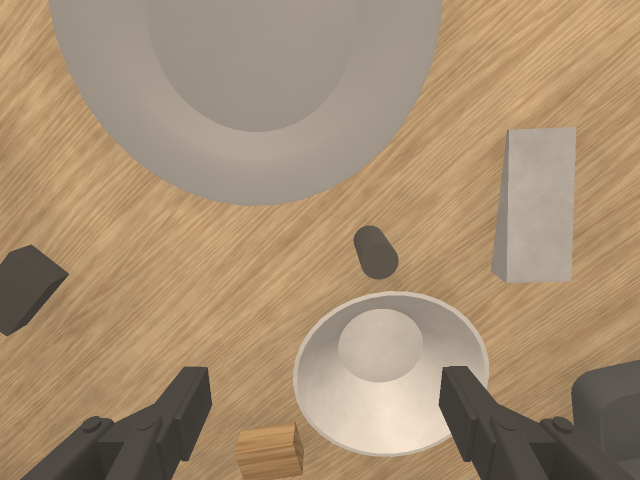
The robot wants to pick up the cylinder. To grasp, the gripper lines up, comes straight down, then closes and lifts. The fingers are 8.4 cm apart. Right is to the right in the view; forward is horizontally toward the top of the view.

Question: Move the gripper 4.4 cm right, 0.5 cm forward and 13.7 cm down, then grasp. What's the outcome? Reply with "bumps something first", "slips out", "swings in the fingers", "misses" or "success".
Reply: success

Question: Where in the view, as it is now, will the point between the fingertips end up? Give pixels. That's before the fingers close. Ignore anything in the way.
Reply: (382, 255)

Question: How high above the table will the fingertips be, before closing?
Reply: 3.6 cm

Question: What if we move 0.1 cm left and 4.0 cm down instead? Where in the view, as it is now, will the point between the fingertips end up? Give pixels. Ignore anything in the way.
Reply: (323, 328)

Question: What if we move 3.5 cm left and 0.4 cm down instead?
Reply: (231, 377)

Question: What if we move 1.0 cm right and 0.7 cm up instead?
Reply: (353, 399)

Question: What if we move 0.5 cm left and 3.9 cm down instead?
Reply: (313, 328)

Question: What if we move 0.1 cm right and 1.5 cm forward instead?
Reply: (327, 349)

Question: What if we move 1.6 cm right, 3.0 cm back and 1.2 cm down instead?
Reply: (361, 424)

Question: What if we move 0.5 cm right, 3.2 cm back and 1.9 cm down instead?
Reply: (335, 417)
